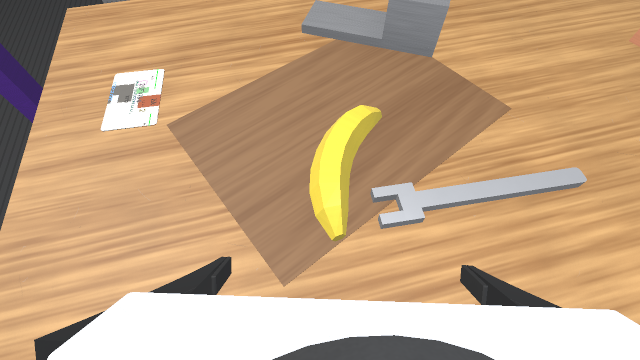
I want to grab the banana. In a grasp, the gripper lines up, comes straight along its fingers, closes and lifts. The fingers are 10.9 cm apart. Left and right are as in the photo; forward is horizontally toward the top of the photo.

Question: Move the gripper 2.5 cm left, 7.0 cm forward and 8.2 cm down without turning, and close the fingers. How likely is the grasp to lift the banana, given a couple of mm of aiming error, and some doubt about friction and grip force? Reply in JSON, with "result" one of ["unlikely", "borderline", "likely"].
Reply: {"result": "borderline"}

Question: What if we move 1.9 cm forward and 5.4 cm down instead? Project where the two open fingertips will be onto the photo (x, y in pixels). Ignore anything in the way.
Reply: (255, 262) and (423, 268)

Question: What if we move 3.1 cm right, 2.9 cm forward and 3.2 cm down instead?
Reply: (301, 234) and (480, 240)

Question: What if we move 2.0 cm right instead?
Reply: (273, 264) and (503, 272)

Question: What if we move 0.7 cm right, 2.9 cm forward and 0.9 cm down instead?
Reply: (255, 218) and (453, 225)

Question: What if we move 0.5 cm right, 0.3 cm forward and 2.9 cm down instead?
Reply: (254, 275) and (448, 282)

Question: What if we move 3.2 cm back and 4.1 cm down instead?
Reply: (241, 347) and (445, 355)

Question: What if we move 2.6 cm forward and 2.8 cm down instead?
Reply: (249, 237) and (432, 243)

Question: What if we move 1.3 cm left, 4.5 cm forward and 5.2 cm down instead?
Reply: (239, 224) and (398, 229)
